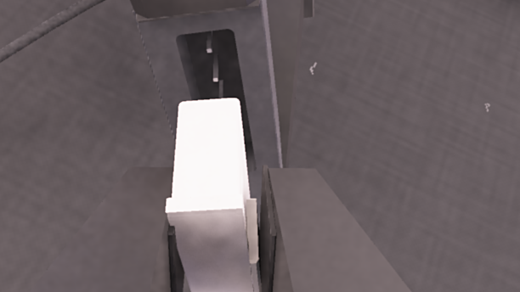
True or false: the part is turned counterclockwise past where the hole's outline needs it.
False
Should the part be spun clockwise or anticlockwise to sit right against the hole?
anticlockwise
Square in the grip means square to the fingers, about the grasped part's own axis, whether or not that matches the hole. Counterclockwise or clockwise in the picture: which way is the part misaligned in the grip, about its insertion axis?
counterclockwise
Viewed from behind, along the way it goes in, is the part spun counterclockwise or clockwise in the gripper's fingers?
counterclockwise
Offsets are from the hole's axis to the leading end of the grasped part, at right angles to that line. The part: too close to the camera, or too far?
Too far
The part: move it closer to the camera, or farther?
Closer
